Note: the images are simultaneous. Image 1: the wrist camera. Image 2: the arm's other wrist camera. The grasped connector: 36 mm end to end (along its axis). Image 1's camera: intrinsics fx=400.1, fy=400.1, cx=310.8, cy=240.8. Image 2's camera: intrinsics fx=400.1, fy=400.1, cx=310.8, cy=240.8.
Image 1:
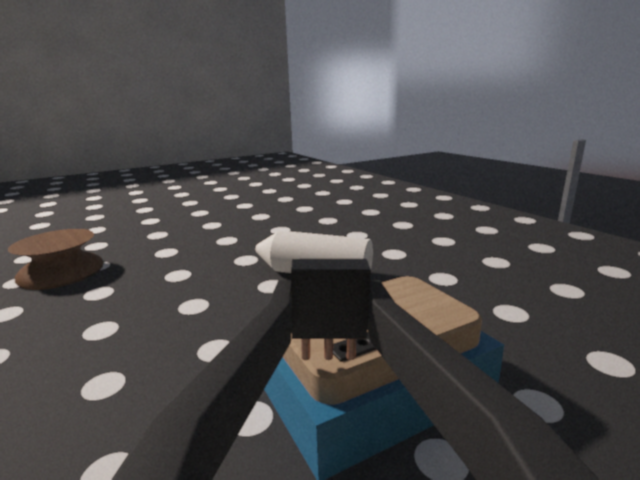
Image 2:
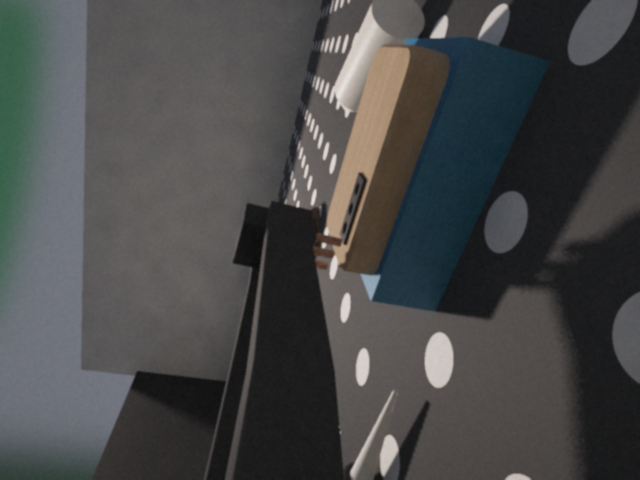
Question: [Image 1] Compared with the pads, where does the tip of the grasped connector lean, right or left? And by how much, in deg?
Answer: 0 degrees

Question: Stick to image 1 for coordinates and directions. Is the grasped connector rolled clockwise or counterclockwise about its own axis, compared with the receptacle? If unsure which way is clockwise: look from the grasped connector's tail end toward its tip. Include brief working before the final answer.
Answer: Across its tip, its midline runs from [301, 357] to [355, 357]
Matched to the receptacle, that would run from [304, 365] to [351, 350]
So it's rolled about 26° clockwise
Answer: clockwise

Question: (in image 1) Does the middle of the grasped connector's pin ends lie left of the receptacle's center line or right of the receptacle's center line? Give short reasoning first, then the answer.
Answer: Tip at [328, 357], receptacle at [363, 341]
Gap along the axis ≈ 2.4 mm
Pushed straight in, it lands at [328, 363]
Its miss has a component of 34.6 px left
Scale that way ≈ 2.72 px/mm
Offset = 34.6 / 2.72 = 12.7 mm
Answer: left

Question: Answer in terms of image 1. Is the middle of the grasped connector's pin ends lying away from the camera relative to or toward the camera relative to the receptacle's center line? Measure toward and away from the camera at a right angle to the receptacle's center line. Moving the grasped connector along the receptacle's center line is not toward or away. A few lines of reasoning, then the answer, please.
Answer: Image 1: tip at [328, 357], receptacle at [363, 341]
Image 2: tip at [333, 254], receptacle at [350, 208]
Let g be the gap along the axis, d the offset away from image 1's camera, and s the offset to the right in image 1
s ≈ -12.7 mm
In image 1 it looks -5.9 mm out along the axis: 0.82 g + 0.57 d + 0.03 s = -5.9
In image 2 it looks 18.4 mm across the axis (down is positive): -0.77 d - 0.64 s = 18.4
Solving: g = 2.5 mm, d = -13.3 mm
Answer: toward

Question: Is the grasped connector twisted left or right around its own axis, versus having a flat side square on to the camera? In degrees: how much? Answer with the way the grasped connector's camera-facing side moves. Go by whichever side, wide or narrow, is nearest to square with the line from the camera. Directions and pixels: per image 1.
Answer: 4 degrees right

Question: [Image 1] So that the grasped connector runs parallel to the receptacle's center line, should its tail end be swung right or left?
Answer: left

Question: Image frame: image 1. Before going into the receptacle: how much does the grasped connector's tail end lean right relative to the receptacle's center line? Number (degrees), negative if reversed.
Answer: 2

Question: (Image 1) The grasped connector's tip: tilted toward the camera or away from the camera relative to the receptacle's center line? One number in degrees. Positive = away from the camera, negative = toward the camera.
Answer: -1
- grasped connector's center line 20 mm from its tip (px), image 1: [329, 307]
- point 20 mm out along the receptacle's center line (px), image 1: [363, 295]
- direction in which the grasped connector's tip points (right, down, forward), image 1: [0.00, 0.94, 0.34]
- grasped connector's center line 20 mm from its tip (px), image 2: [282, 243]
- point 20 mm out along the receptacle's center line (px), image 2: [298, 197]
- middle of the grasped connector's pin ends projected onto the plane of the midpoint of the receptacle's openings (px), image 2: [339, 256]

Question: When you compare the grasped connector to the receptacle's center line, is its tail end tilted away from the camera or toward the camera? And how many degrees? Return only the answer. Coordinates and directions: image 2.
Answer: 1 degree toward

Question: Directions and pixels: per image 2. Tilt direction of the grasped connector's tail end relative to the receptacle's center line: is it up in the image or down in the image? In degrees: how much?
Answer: 2 degrees up

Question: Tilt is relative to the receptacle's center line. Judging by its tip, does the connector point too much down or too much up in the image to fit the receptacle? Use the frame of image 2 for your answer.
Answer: down

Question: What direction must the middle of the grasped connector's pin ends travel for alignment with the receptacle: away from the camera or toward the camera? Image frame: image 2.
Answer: toward
